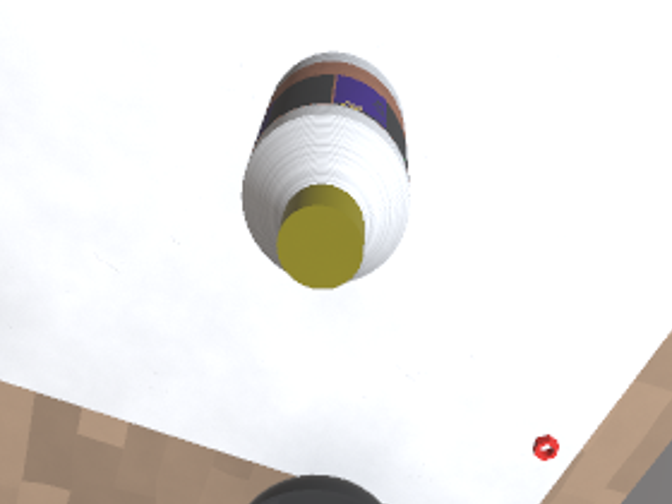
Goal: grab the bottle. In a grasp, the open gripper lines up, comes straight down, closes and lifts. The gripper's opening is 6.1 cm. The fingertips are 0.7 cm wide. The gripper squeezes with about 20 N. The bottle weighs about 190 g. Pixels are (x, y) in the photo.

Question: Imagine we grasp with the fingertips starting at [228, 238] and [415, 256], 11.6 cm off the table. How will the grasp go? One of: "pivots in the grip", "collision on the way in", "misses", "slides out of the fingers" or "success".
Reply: success
